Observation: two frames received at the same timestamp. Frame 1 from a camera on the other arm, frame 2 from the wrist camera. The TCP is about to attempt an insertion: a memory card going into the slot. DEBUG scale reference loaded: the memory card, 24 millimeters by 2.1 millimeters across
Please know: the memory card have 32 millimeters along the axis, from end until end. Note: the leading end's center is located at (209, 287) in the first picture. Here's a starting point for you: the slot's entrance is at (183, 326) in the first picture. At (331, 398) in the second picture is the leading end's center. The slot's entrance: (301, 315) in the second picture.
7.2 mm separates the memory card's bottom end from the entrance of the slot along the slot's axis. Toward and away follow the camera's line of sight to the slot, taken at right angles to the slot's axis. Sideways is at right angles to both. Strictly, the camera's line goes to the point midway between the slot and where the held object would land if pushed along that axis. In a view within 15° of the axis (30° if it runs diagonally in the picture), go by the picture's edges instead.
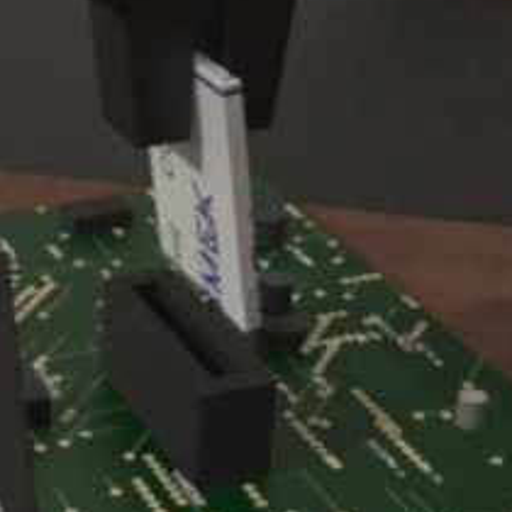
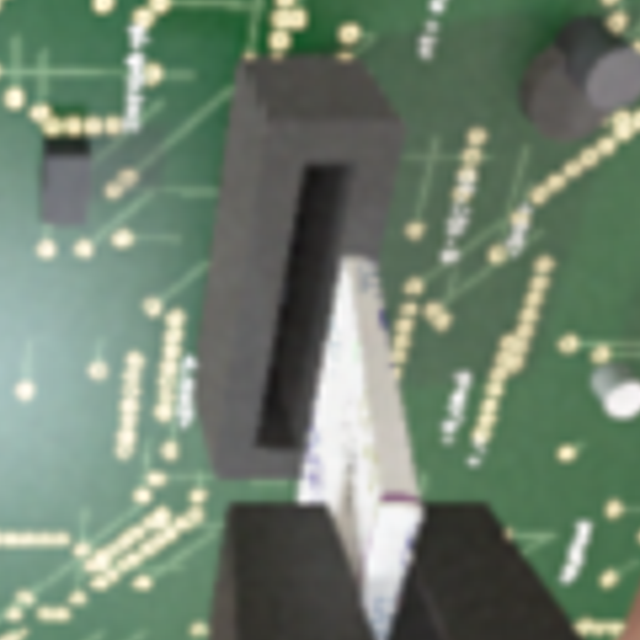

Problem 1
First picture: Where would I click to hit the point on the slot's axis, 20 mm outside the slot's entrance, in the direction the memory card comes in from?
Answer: (190, 184)

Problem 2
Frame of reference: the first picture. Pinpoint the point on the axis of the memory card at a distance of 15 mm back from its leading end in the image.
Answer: (198, 180)

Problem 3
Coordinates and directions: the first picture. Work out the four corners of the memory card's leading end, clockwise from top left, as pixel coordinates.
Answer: (162, 250), (176, 245), (261, 328), (245, 333)

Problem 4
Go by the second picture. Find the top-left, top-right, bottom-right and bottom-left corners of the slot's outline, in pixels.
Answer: (303, 161), (357, 162), (299, 449), (253, 449)

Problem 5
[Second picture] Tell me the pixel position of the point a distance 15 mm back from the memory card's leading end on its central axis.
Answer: (344, 508)

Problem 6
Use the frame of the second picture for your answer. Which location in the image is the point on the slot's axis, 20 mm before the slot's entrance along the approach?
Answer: (356, 452)

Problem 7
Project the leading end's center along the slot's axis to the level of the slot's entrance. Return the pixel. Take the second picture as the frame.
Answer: (313, 352)

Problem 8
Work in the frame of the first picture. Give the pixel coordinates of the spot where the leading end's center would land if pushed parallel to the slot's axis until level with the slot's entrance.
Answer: (206, 336)

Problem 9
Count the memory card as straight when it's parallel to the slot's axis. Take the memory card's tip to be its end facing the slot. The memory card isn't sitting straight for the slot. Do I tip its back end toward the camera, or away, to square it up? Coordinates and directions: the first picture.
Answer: Away

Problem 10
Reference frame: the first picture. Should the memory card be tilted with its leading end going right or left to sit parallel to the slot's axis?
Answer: left

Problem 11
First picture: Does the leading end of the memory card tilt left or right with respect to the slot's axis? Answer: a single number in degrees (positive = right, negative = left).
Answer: 7.8

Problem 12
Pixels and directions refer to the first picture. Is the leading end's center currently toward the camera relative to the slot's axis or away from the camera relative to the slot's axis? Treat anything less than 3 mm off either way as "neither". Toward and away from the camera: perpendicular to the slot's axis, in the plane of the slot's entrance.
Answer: neither

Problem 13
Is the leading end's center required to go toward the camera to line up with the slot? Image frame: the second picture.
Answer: yes

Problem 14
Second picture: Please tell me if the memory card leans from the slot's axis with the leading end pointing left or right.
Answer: right

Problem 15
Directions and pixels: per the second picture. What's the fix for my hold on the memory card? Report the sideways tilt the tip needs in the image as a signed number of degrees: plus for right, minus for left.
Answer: -7.6°
